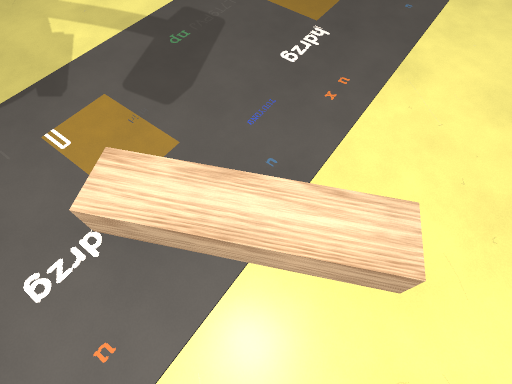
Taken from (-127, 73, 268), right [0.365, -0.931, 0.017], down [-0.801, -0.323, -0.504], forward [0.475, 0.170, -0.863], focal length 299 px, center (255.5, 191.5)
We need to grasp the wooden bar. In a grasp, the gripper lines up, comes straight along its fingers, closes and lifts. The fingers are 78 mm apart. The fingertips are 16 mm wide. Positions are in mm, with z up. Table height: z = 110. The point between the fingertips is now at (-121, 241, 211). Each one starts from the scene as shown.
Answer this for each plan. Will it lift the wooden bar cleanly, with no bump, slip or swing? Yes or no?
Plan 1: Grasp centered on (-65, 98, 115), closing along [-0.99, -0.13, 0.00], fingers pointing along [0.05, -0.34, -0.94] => Yes
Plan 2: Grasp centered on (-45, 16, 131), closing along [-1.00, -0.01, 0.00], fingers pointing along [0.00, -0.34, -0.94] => Yes
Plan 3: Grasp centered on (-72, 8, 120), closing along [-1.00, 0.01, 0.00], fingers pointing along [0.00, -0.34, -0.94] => No
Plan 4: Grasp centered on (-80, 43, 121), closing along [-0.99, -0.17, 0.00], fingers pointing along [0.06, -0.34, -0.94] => No
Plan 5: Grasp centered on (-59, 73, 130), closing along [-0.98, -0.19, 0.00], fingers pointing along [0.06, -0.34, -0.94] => Yes
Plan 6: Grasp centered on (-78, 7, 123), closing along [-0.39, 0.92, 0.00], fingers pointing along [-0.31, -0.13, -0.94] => No
